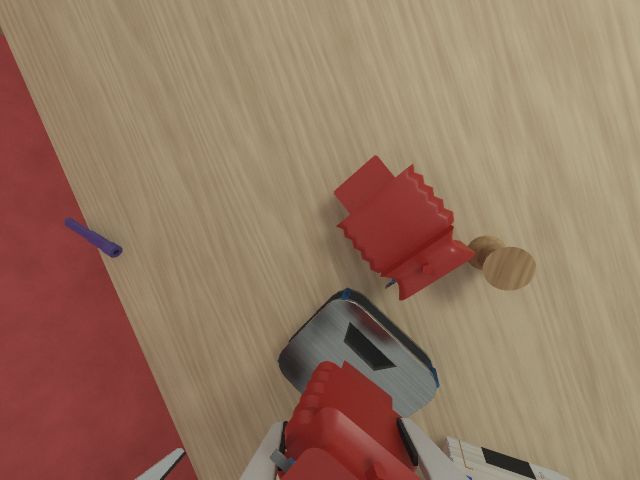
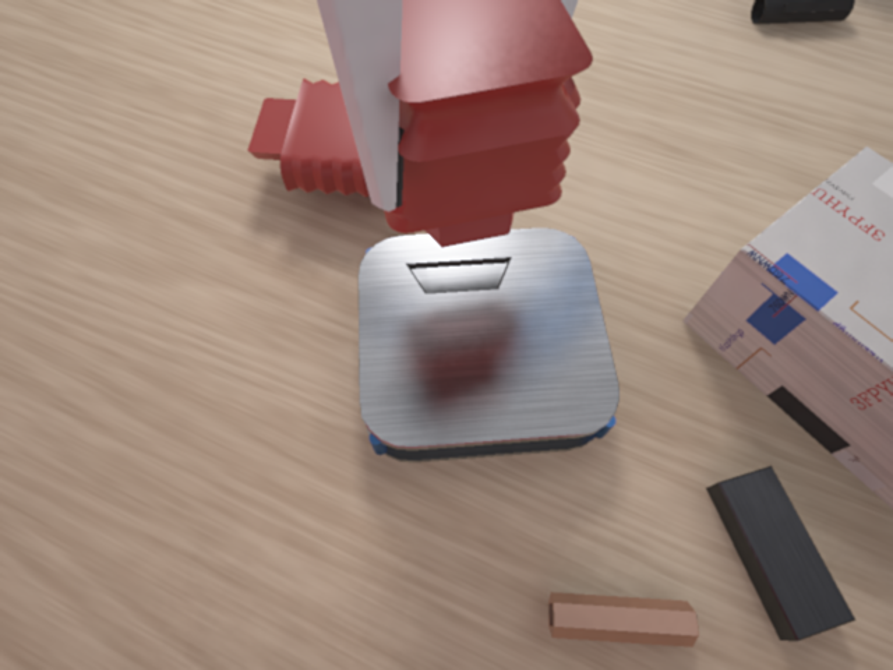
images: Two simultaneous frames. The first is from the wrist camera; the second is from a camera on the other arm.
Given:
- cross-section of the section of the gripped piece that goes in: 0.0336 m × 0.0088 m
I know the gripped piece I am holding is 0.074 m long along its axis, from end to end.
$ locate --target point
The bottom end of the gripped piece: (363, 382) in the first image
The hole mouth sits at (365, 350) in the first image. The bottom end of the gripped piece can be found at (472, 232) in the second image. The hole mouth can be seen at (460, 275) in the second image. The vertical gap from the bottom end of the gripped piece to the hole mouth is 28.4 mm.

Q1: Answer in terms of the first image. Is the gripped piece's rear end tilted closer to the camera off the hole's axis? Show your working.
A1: If it were straight, the gripped piece would be seen about 40° from end-on
It's seen about 36° from end-on
Its rear end leans 40 - 36 = 4° closer to the camera, so its tip points farther from the camera
Answer: yes

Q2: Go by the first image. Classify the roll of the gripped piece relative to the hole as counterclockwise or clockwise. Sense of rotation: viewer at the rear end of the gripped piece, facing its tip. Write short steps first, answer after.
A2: Across its tip, its midline runs from (342, 365) to (386, 400)
Matched to the hole, that would run from (344, 363) to (383, 402)
So it's rolled about 8° counterclockwise
Answer: counterclockwise

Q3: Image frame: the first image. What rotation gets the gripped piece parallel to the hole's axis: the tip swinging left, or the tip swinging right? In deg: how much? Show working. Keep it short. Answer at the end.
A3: Tip at (363, 382)
50 mm back along its center line: (349, 463)
If it were straight, that would be at (348, 469)
The difference has a component of 0.1 px right
At about 2.62 px/mm, that's 0.1 / 2.62 = 0.0 mm
Its rear end leans asin(0.0 / 50) = 0° that way
Answer: 0°

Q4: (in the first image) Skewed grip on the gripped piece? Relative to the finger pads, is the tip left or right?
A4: right
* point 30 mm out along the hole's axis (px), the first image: (359, 380)
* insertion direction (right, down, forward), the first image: [0.29, -0.18, 0.94]
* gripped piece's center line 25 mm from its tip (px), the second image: (472, 180)
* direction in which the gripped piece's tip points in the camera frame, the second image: [0.03, 0.49, 0.87]
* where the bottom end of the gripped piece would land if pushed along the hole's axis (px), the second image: (468, 276)
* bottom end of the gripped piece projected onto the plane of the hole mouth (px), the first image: (368, 353)
